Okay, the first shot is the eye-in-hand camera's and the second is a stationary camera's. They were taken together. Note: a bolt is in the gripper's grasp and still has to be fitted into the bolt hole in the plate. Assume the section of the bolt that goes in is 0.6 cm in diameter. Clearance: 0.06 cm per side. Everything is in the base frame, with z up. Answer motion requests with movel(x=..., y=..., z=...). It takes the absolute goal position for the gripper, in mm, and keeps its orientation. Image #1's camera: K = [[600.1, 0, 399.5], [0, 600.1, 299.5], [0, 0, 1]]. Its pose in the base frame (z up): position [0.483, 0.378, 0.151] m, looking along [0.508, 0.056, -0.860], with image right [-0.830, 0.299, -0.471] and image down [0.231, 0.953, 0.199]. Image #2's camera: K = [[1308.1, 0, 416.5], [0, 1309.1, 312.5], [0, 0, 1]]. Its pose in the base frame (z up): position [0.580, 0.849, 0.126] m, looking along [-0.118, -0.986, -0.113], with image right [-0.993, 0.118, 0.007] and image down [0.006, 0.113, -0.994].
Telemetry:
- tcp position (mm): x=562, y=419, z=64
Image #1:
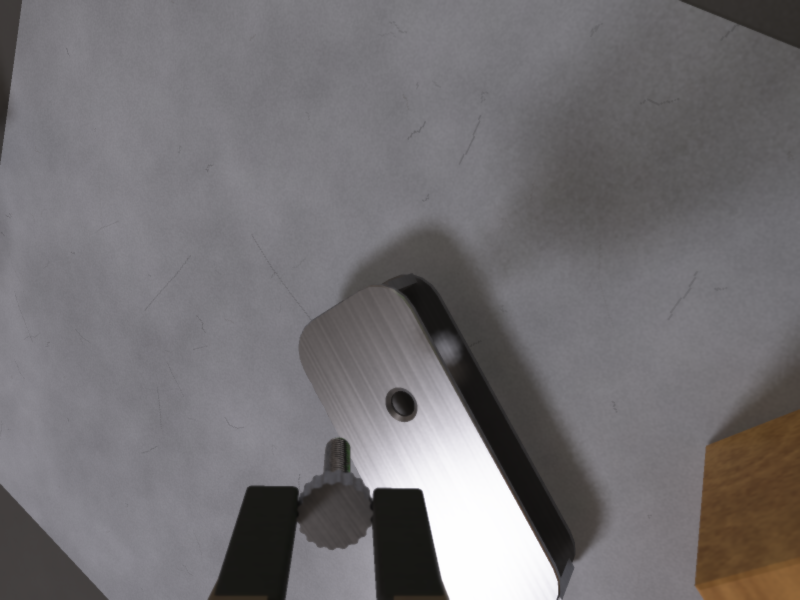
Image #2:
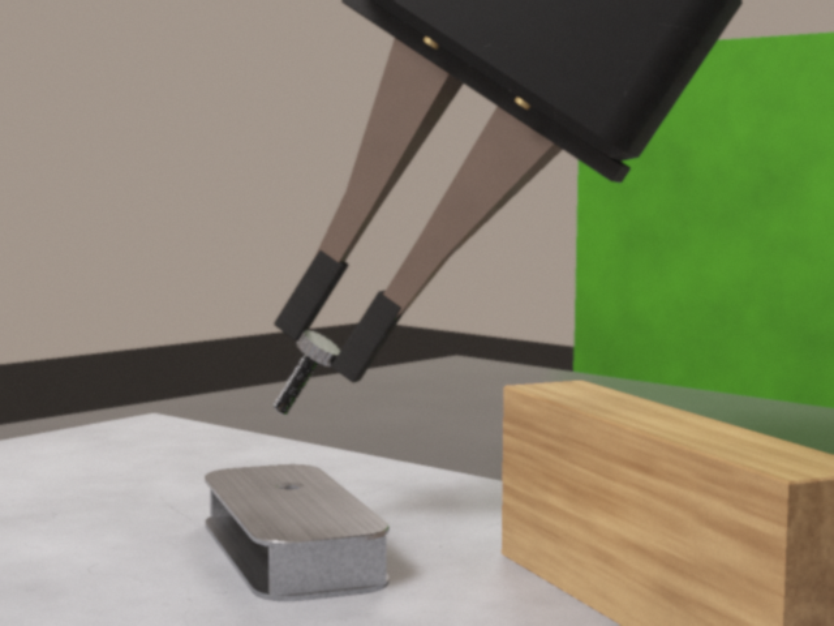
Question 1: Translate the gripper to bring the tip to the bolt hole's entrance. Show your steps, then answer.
Now at x=562, y=419, z=64
Move by x=-3, y=-1, z=-26
x: 562 - 3 = 559
y: 419 - 1 = 418
z: 64 - 26 = 38
Final answer: movel(x=559, y=418, z=38)
